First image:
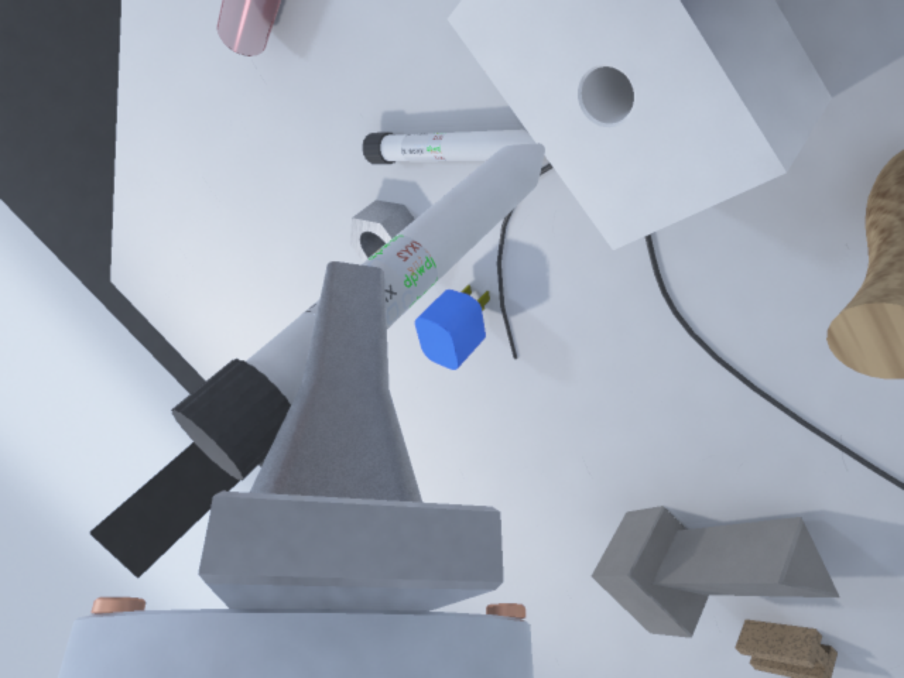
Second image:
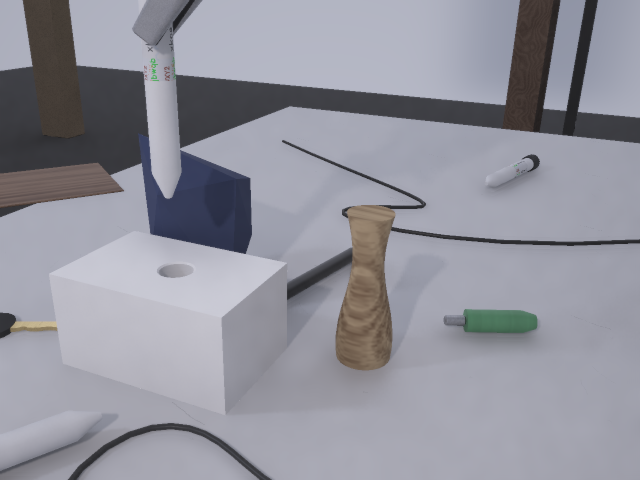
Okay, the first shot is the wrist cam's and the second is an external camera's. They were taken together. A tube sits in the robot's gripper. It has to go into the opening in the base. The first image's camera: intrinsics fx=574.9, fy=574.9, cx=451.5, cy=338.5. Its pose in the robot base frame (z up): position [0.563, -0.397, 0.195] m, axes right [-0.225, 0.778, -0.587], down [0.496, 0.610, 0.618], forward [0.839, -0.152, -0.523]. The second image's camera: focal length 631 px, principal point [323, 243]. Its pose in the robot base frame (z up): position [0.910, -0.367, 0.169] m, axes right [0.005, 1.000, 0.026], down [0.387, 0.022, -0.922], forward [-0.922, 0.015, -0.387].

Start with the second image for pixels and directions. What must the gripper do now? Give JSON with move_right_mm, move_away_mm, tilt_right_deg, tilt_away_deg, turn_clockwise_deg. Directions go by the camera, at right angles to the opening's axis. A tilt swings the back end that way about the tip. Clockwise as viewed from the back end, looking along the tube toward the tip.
{"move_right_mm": 1.1, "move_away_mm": -0.6, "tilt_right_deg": 0, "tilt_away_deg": 0, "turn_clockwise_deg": 0}
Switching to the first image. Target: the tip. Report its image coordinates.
[539, 148]
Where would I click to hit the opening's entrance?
[605, 97]
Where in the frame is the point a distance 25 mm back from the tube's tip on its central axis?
[482, 200]
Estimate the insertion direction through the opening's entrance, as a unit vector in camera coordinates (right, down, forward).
[0.59, -0.62, 0.52]
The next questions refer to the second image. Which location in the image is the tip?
[168, 197]
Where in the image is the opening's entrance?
[176, 269]
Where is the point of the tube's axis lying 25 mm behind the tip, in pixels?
[164, 139]
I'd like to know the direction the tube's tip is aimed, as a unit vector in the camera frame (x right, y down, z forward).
[-0.03, 0.92, 0.39]
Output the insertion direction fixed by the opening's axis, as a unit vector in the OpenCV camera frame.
[-0.03, 0.92, 0.39]
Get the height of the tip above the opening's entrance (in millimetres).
34.0
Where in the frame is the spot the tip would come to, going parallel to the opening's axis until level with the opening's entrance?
[173, 269]
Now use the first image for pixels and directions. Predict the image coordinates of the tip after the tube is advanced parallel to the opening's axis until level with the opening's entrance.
[602, 93]
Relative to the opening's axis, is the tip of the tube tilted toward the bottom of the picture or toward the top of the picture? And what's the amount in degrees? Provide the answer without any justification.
0 degrees
